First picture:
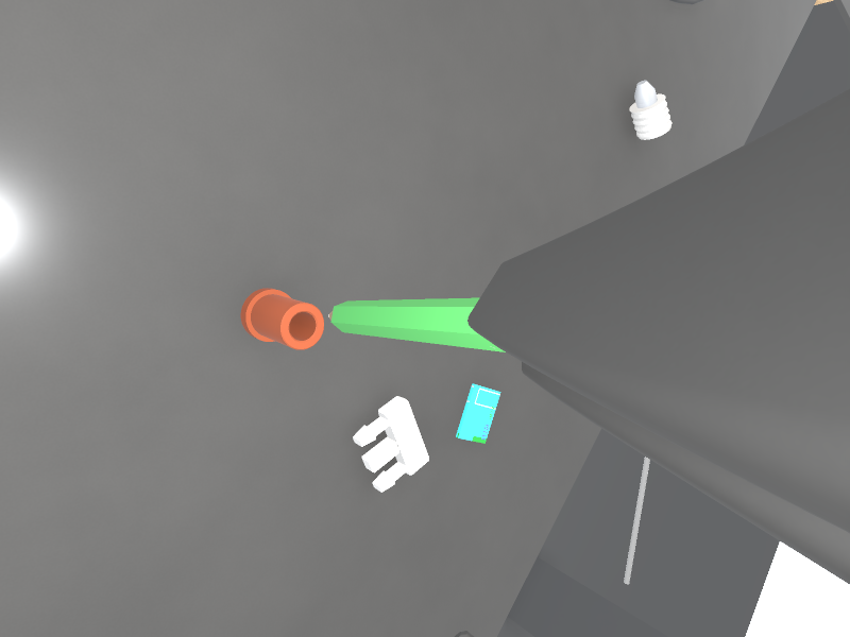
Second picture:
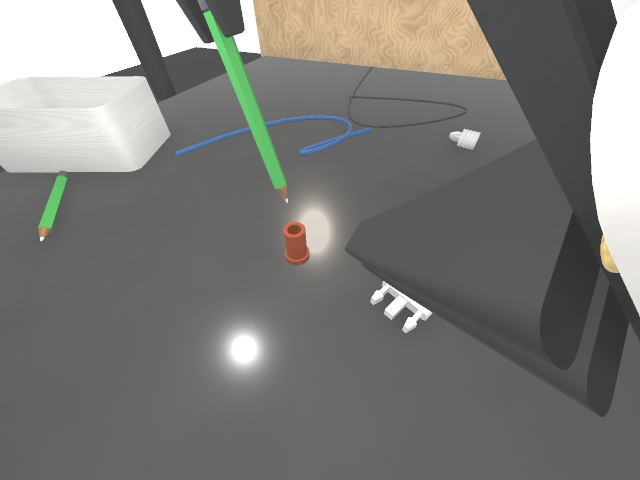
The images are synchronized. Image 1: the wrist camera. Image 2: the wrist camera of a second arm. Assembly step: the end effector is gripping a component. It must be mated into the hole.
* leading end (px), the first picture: (329,315)
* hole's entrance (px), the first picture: (303,326)
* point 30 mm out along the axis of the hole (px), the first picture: (345,341)
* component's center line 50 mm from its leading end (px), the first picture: (391,318)
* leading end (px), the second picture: (287,202)
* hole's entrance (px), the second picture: (294,229)
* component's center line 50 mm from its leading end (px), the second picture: (262,138)
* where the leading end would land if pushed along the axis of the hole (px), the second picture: (290,223)
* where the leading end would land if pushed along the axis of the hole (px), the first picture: (299,307)
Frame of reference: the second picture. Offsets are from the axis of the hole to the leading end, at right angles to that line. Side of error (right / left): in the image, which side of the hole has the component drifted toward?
Left
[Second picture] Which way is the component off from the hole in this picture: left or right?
left
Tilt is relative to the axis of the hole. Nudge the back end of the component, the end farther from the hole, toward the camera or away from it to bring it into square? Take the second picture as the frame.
Toward the camera
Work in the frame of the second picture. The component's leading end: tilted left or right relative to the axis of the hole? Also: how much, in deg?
right, 12°
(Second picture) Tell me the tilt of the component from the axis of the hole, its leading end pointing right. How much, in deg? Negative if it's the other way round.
12
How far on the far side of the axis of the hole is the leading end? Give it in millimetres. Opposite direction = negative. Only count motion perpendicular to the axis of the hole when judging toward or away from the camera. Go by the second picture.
7.2
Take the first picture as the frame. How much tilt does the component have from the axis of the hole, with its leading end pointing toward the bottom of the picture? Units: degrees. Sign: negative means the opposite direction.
4
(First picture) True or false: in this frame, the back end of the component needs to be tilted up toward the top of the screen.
False
